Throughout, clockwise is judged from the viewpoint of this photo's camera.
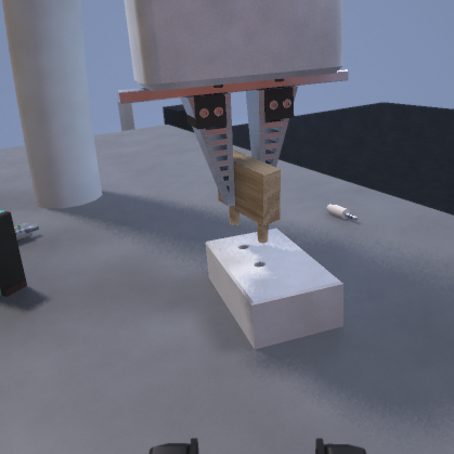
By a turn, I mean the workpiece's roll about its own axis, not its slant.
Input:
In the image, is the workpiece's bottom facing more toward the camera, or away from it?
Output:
Away
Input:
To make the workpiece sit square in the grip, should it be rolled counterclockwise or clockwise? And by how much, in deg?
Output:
18 degrees clockwise
